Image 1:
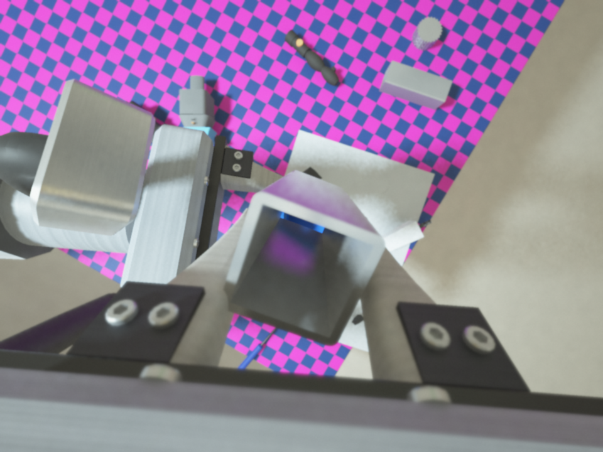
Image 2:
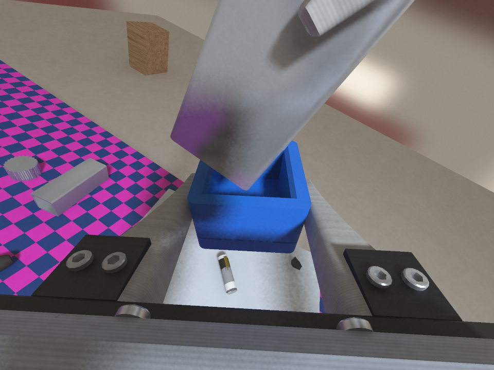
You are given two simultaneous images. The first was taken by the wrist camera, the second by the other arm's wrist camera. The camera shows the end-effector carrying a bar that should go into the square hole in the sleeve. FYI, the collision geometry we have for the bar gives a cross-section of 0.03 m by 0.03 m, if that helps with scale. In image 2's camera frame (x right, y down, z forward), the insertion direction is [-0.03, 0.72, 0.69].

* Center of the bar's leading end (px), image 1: (309, 204)
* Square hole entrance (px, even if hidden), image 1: (311, 226)
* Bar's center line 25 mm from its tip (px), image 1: (307, 214)
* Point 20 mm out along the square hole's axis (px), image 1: (313, 217)
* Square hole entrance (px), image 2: (250, 166)
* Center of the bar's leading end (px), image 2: (226, 145)
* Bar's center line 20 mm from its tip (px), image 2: (255, 98)
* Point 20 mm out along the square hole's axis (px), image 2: (253, 120)
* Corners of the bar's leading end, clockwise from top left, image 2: (167, 136), (210, 108), (268, 151), (247, 192)
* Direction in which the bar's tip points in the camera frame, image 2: [-0.50, 0.59, 0.64]
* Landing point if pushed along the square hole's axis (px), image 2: (227, 168)
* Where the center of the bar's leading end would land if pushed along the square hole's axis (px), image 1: (308, 210)

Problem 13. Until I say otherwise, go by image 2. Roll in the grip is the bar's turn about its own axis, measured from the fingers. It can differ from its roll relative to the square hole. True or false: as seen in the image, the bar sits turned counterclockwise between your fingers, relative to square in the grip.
False

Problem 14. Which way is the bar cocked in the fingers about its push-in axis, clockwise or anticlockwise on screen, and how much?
clockwise, 17°

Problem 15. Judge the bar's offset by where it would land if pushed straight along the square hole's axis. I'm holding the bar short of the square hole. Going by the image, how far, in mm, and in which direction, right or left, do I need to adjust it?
9.4 mm, right

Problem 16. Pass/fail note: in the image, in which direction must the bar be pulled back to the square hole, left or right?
Right

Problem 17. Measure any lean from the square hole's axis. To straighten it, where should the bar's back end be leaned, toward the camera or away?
It should be leaned away from the camera.

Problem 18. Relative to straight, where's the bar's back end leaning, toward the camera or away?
It's leaning toward the camera.

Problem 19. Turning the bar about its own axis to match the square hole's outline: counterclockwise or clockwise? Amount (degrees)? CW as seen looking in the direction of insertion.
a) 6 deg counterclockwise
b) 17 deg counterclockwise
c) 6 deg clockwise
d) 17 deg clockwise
b

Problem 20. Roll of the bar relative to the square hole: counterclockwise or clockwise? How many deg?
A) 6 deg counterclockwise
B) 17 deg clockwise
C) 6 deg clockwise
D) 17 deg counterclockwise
B

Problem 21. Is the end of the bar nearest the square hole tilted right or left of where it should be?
left
